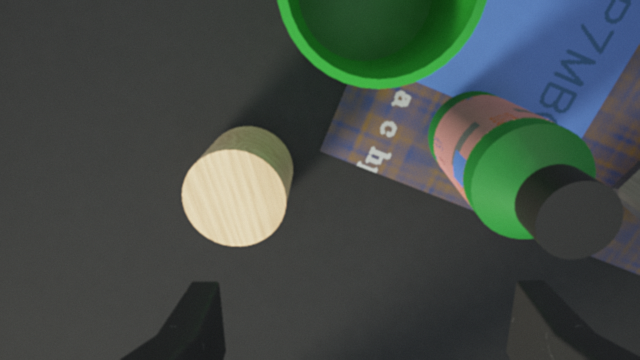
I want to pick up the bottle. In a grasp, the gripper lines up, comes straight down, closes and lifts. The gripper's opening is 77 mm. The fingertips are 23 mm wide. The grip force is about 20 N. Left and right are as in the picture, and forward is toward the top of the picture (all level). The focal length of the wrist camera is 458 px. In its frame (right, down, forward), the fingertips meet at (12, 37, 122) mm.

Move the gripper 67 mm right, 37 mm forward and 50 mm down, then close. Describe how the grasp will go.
A finger catches its edge, and pushes it aside.

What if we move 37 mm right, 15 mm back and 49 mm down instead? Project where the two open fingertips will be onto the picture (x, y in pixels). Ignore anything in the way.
(350, 272) and (554, 272)

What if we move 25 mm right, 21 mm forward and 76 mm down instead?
(319, 161) and (509, 160)
